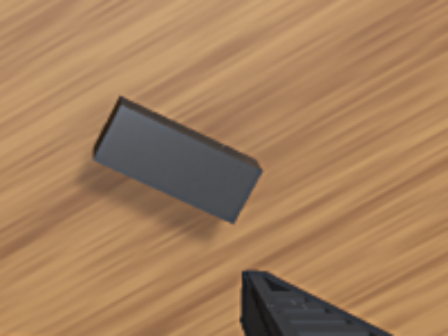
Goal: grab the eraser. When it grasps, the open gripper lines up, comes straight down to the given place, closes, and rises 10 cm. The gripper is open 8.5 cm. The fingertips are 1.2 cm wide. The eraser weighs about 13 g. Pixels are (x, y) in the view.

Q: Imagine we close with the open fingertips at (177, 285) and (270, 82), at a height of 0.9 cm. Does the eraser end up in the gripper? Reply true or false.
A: true
